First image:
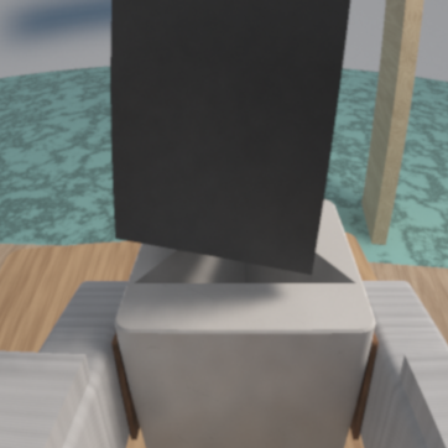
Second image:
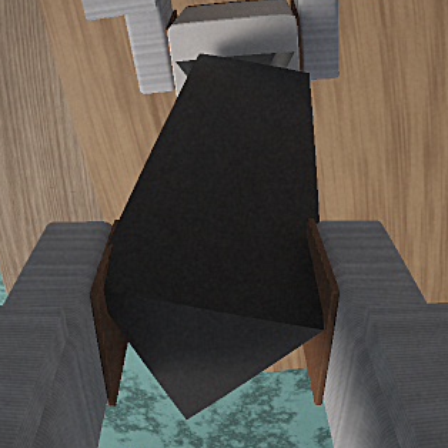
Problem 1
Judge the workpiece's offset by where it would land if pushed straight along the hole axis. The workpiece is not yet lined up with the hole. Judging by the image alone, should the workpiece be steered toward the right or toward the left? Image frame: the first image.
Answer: Toward the right
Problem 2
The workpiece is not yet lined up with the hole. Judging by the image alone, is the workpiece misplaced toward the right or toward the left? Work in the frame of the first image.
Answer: Toward the left
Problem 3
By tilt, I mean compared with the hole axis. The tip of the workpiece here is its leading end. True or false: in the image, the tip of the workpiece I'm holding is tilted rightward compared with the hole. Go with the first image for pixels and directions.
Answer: False
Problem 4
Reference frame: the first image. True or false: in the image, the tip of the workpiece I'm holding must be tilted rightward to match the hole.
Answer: True
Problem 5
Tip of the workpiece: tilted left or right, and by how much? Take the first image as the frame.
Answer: Left by 4°
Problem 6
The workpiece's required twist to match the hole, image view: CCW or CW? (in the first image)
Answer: CCW
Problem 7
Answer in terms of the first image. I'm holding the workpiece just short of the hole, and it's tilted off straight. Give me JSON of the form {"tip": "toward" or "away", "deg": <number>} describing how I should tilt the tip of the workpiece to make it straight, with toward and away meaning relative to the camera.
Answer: {"tip": "away", "deg": 4}
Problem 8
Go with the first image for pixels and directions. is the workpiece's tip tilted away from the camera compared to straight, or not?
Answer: no
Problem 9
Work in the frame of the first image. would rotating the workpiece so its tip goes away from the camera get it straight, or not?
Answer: yes
